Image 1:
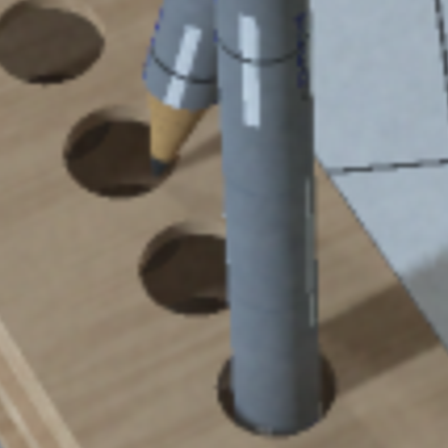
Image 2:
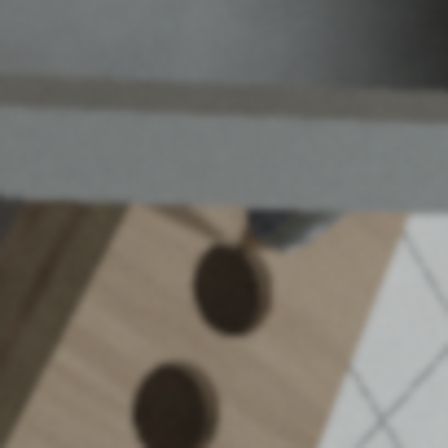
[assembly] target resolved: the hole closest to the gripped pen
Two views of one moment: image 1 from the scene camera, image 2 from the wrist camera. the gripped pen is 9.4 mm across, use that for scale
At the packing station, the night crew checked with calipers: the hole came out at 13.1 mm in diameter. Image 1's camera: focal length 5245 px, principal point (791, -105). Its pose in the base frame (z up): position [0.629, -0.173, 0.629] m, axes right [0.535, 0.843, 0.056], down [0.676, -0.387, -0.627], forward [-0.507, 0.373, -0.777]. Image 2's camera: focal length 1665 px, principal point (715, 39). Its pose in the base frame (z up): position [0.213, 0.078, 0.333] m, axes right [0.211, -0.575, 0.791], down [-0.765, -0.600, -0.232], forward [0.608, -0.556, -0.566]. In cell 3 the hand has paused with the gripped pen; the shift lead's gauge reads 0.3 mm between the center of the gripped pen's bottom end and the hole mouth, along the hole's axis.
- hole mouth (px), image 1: (121, 151)
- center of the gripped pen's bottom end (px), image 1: (156, 175)
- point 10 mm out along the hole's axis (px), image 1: (118, 98)
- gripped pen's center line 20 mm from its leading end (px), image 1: (194, 45)
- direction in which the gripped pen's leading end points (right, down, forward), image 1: [-0.28, 0.74, 0.61]
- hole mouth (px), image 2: (233, 288)
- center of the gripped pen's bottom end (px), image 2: (240, 249)
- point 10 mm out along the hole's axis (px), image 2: (281, 276)
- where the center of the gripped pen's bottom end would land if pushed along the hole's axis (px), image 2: (238, 249)
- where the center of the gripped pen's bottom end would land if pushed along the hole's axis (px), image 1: (156, 177)
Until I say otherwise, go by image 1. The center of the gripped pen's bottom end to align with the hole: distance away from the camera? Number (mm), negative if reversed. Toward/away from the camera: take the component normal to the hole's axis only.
+3.9
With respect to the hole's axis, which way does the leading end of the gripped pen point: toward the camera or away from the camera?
toward
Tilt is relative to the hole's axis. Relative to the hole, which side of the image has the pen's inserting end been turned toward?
Left
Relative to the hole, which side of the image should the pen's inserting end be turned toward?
Right
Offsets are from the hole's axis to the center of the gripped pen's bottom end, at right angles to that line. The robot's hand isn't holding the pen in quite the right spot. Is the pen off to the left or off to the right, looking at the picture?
It's off to the right.
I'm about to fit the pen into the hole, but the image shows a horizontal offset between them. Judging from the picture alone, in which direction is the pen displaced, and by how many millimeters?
Right, 3.7 mm.
